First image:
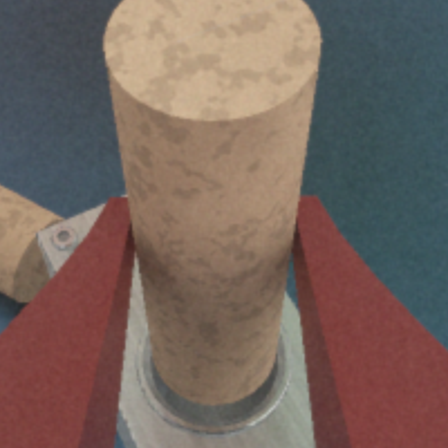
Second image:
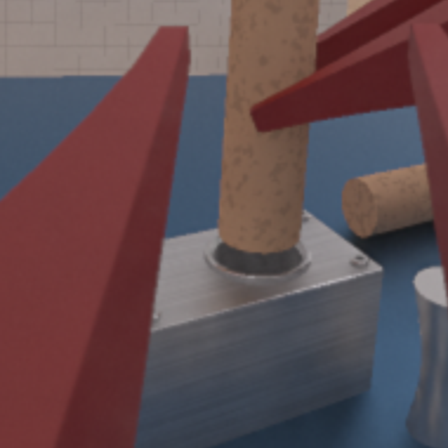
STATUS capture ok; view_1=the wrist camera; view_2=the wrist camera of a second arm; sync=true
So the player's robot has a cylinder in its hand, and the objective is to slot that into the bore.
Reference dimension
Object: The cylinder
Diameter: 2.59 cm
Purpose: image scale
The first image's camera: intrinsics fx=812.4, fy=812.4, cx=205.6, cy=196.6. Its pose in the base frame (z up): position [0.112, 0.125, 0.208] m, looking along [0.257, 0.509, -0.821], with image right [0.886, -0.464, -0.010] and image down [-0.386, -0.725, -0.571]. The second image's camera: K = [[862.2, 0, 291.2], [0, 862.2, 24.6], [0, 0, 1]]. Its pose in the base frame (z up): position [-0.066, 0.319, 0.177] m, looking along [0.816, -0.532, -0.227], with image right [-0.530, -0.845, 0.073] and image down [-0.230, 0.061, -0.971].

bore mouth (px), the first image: [214, 356]
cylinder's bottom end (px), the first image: [214, 344]
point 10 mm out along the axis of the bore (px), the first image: [214, 336]
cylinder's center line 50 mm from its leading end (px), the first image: [213, 210]
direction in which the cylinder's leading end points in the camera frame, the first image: [0.01, 0.57, 0.82]
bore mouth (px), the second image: [258, 250]
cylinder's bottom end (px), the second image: [259, 232]
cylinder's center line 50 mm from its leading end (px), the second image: [270, 79]
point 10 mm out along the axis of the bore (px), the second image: [260, 220]
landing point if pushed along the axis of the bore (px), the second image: [258, 250]
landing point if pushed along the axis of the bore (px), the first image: [214, 356]
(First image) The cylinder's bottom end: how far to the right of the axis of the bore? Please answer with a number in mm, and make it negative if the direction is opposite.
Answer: 0
